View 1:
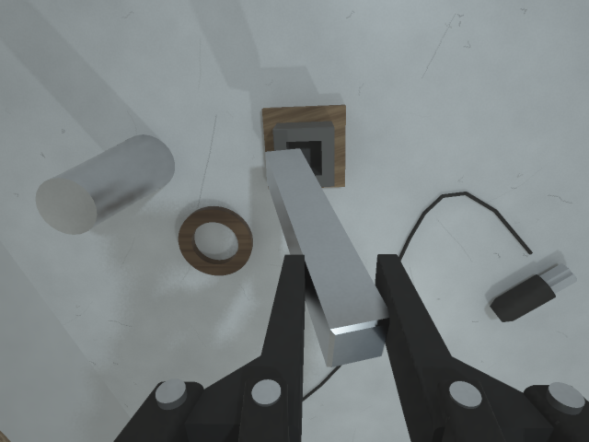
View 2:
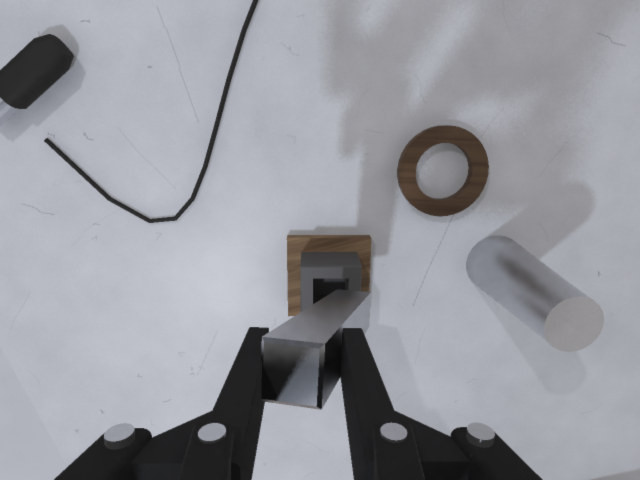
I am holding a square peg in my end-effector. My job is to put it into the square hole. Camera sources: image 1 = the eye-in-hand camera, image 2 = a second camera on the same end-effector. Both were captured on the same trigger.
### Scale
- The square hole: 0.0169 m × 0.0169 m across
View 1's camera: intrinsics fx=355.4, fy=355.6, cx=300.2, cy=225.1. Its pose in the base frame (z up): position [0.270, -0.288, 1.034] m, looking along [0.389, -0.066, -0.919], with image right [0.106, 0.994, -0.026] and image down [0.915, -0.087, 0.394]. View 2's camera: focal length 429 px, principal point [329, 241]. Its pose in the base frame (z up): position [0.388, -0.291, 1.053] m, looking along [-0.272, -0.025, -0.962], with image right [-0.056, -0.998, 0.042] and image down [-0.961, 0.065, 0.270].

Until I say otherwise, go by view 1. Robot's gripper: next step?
Tilt the square peg's tail end 15° left and 14° toward the top of the picture, pivoting on its tip. Move the square peg 10 mm right. Then slide it straight in.
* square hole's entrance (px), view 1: [304, 158]
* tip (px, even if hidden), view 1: [282, 164]
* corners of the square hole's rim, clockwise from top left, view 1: [286, 141], [321, 140], [322, 175], [288, 176]
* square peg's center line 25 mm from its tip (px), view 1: [295, 194]
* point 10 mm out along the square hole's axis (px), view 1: [304, 163]
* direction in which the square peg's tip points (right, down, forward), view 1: [-0.23, -0.59, 0.77]
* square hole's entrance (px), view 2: [330, 295]
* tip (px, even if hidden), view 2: [353, 307]
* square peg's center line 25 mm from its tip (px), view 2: [343, 317]
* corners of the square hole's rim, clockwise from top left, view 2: [313, 278], [348, 278], [348, 311], [313, 311]
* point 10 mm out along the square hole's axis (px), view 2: [331, 303]
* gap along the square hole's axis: 13 mm
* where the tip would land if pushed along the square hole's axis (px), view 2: [350, 296]
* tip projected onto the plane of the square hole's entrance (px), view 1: [284, 158]
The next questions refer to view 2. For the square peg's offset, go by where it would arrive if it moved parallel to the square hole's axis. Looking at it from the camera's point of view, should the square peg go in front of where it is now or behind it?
front
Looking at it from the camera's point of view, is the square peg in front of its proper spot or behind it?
behind
